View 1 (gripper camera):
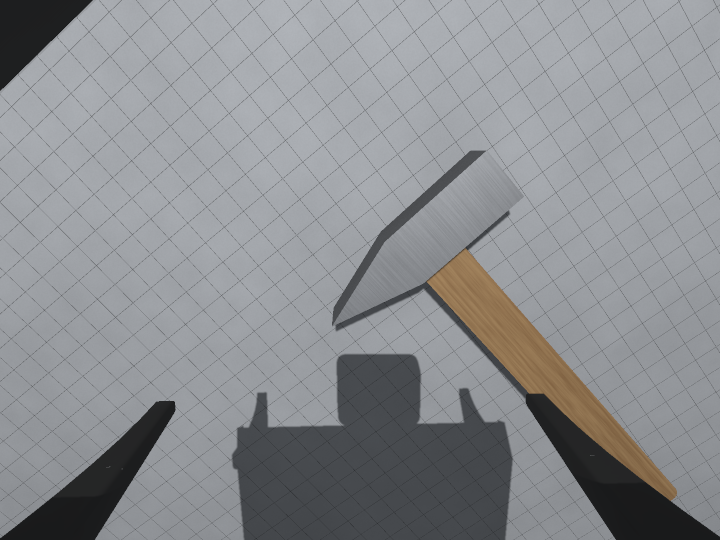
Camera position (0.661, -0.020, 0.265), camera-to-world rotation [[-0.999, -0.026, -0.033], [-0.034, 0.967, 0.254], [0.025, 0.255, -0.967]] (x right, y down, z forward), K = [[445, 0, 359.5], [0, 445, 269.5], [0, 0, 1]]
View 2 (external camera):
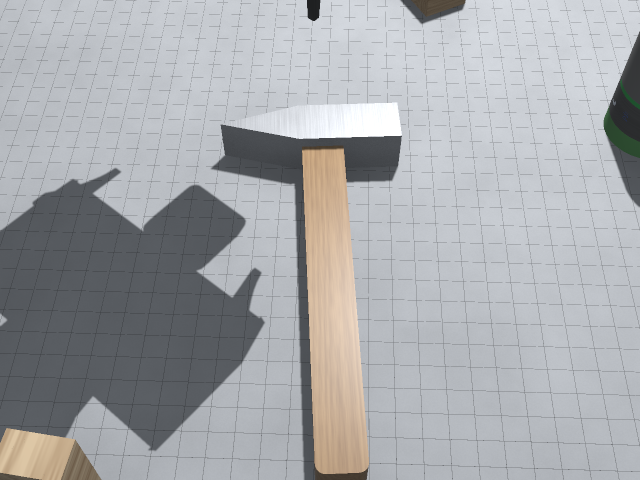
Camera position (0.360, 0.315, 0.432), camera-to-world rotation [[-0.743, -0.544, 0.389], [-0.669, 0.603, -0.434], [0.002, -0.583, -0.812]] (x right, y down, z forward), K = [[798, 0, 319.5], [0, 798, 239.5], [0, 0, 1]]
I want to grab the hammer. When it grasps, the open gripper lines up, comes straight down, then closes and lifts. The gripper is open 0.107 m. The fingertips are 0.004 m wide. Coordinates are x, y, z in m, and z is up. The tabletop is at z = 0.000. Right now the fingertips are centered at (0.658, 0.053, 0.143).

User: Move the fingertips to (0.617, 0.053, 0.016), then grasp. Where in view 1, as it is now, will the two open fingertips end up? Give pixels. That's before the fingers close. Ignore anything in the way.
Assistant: (328, 286) and (510, 283)

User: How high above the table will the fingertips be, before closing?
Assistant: 0.016 m

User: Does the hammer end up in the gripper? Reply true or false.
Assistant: false

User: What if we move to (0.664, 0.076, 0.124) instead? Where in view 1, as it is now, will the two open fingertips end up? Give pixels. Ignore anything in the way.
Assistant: (184, 432) and (482, 425)

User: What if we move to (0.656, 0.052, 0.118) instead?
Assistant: (208, 363) and (506, 358)
